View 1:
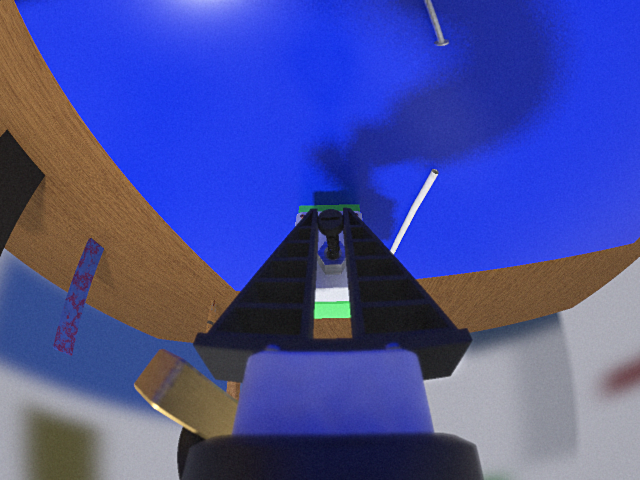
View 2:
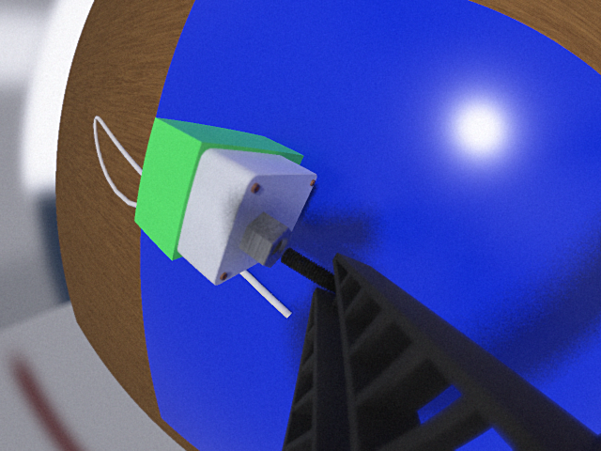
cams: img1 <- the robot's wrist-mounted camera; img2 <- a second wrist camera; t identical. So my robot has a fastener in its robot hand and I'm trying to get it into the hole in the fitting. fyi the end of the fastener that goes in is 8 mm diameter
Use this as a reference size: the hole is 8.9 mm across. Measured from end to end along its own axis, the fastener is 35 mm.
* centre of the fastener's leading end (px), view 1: (334, 249)
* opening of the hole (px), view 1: (332, 252)
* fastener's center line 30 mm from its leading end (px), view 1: (330, 224)
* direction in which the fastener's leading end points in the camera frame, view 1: [0.11, 0.52, 0.85]
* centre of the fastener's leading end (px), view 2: (285, 254)
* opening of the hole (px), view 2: (279, 249)
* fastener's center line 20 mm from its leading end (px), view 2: (324, 278)
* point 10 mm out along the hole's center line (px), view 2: (298, 261)
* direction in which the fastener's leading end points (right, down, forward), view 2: [-0.83, -0.46, 0.32]
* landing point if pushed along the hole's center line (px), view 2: (279, 250)
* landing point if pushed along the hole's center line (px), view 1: (334, 252)

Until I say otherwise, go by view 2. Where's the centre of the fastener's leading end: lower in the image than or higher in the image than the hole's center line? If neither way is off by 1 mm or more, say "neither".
neither

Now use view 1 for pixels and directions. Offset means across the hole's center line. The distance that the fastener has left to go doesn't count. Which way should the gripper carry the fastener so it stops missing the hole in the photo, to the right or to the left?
It should carry it to the left.

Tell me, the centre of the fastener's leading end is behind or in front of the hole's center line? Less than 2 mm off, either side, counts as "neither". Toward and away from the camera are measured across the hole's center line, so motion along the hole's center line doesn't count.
neither
